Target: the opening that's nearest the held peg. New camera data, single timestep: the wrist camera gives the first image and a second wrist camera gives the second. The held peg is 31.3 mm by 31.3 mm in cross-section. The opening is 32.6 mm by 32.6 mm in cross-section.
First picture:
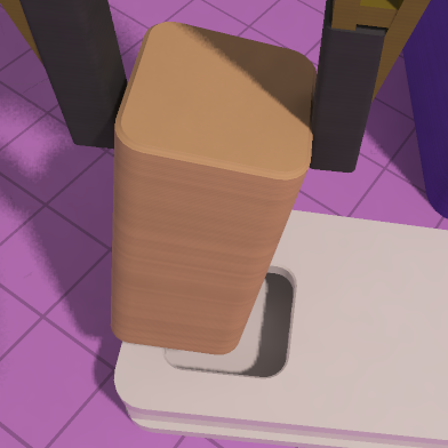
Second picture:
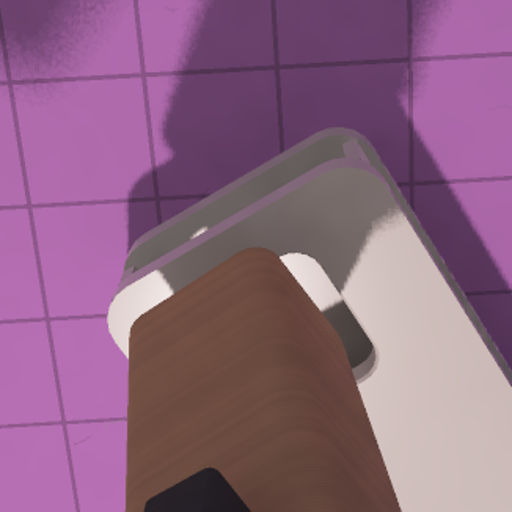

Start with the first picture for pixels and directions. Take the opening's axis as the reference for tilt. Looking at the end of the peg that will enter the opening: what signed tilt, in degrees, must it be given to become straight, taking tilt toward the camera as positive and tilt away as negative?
-2°

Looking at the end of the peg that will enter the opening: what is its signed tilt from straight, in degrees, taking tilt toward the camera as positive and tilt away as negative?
2°

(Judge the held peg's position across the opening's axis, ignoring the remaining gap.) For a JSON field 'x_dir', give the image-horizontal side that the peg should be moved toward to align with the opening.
right

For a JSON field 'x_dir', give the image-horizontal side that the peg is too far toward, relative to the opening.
left

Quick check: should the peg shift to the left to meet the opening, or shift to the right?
It should shift to the right.

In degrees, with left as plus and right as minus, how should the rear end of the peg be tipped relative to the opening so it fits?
+8°

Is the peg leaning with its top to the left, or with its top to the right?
Top to the right
